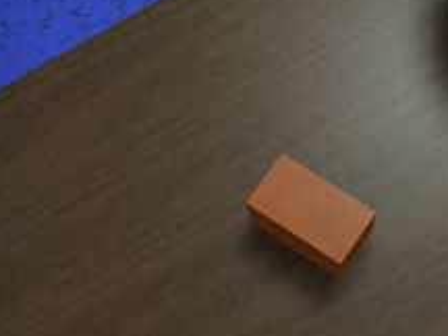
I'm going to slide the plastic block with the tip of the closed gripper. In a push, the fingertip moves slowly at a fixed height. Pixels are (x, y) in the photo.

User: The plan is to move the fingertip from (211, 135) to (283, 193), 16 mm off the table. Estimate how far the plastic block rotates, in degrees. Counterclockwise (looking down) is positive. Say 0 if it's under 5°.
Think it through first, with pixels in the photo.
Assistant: In the photo, it goes mostly right.
The center of mass is at (311, 216).
The push's line passes through the center of mass.
Pushing right, through the center of mass, slides it with almost no turn.
Answer: 0
